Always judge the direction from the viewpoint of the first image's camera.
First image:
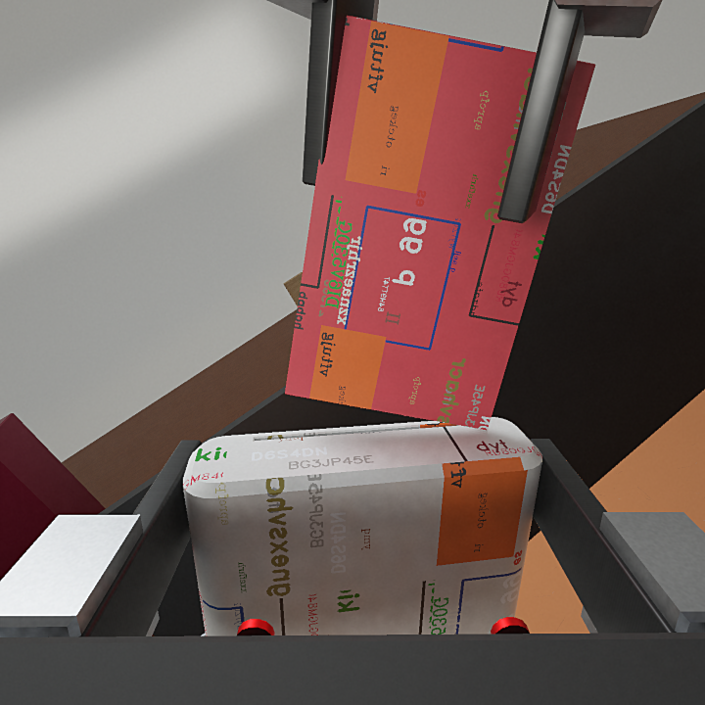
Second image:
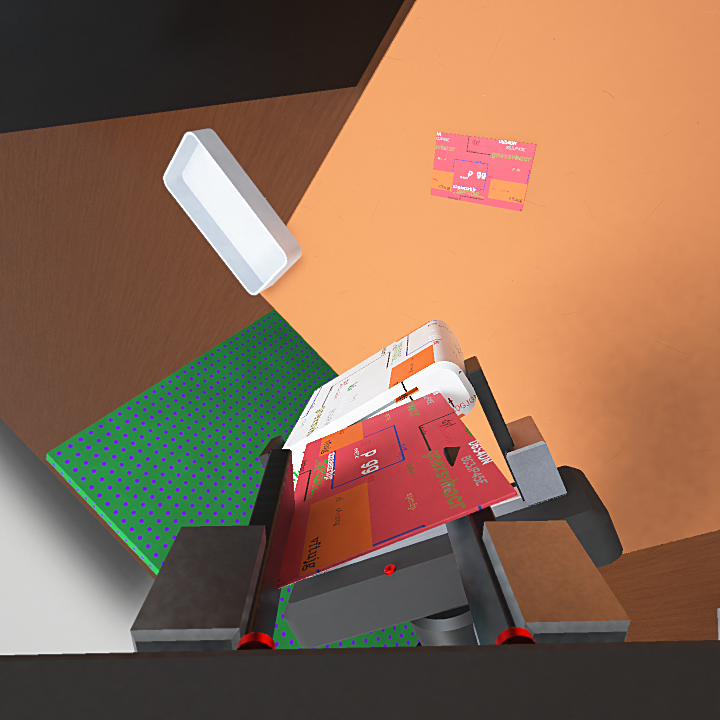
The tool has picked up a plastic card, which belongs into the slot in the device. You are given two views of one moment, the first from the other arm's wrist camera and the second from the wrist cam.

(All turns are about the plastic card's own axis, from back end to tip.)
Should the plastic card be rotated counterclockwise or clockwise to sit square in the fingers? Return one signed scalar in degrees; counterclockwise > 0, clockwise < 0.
-22
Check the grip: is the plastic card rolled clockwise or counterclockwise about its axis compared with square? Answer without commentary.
Counterclockwise
